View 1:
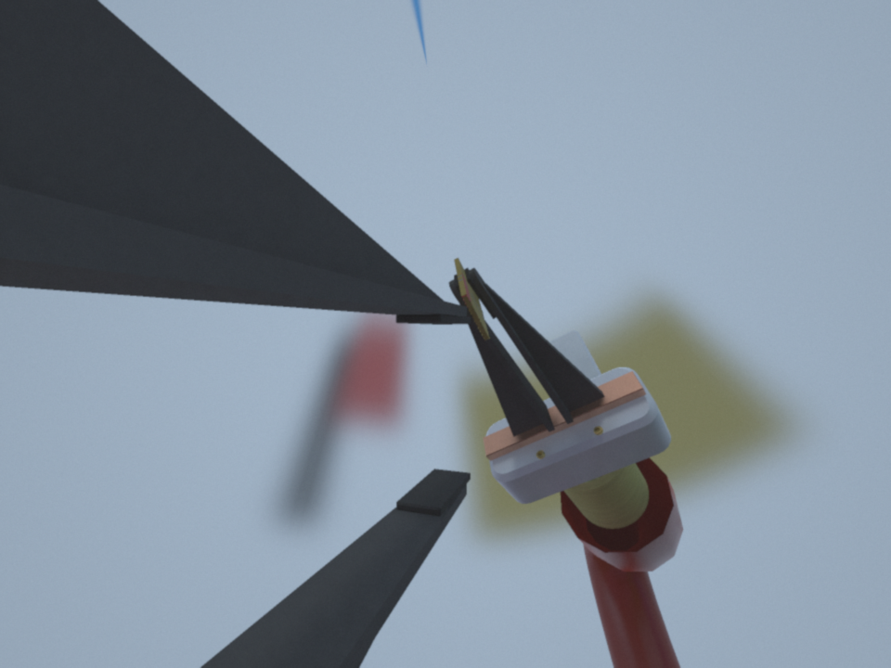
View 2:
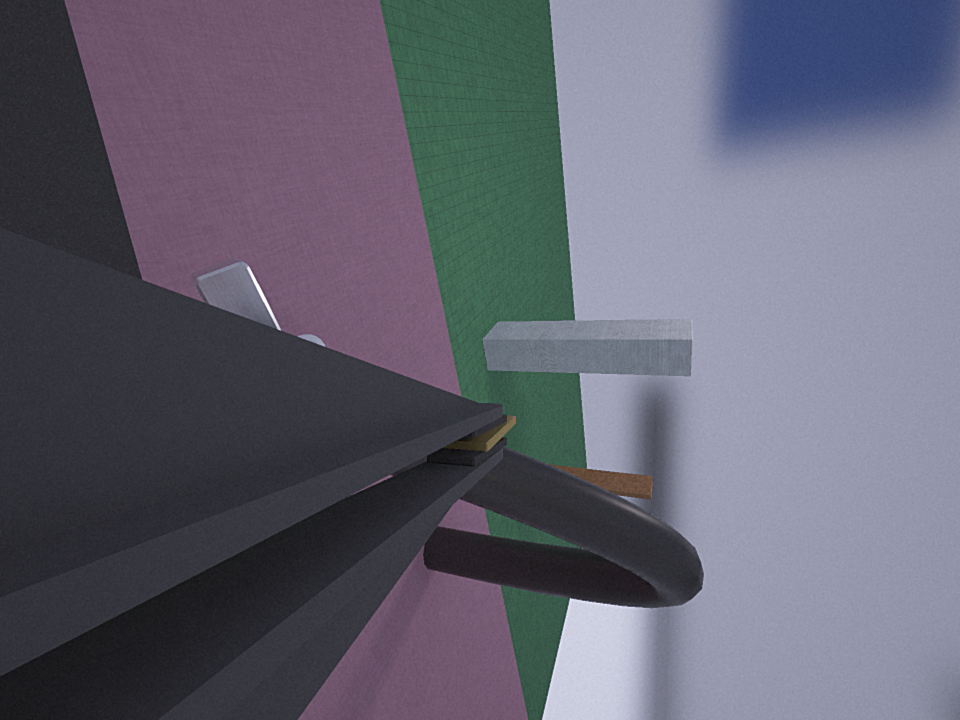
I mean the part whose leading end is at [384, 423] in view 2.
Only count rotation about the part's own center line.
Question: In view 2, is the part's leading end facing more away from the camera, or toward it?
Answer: away

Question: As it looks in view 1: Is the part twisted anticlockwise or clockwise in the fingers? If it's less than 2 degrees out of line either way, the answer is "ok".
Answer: clockwise

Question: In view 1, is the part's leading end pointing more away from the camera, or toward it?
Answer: toward

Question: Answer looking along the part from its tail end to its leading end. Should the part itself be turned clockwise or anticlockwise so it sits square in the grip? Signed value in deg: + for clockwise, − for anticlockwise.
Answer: 7
